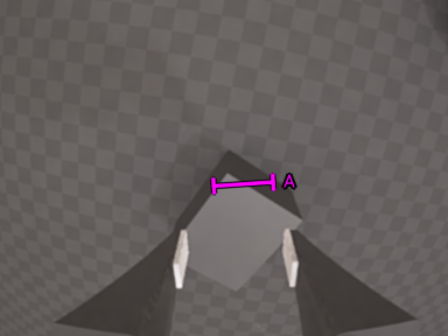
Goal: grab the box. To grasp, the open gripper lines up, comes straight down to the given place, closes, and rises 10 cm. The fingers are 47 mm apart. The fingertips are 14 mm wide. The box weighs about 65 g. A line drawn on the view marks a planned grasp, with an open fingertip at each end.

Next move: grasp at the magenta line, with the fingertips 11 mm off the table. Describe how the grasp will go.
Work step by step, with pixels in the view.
Open fingertips: [213, 186] and [273, 182]
Way in: a finger hits the box at [206, 201].
Answer: A finger hits the box on the way in.
